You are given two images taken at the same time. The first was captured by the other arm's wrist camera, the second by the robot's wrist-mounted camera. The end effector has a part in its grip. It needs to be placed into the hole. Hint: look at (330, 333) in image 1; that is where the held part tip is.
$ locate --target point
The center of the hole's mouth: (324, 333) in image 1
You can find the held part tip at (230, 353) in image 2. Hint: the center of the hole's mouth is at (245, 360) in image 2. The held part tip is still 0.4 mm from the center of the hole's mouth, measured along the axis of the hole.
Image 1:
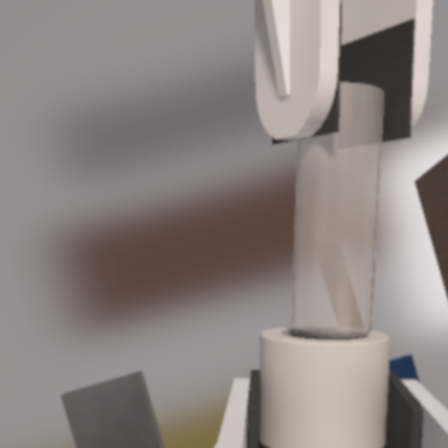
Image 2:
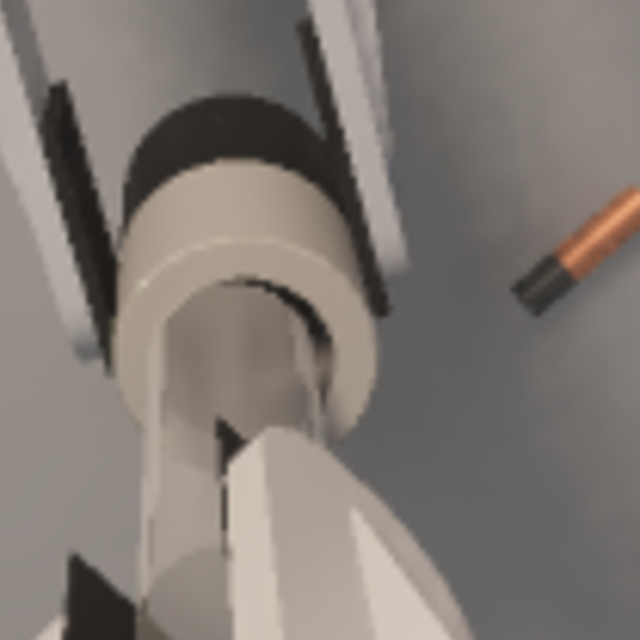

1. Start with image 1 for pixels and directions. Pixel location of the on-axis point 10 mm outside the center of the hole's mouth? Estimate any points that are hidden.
(325, 288)

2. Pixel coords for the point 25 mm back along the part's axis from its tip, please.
(336, 217)

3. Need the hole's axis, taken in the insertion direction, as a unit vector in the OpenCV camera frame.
[-0.02, 0.99, 0.15]

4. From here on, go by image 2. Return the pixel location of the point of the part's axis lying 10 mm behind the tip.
(232, 398)

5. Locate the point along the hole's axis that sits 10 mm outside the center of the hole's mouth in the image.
(248, 403)

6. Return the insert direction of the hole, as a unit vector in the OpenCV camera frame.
[0.06, -0.23, 0.97]

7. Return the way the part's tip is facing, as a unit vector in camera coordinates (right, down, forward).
[0.07, -0.25, 0.96]

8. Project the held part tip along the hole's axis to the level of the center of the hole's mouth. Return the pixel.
(230, 351)

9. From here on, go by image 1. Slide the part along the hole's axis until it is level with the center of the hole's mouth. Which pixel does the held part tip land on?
(330, 334)

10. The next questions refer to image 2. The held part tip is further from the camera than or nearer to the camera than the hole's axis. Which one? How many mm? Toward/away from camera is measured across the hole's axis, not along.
1 mm nearer
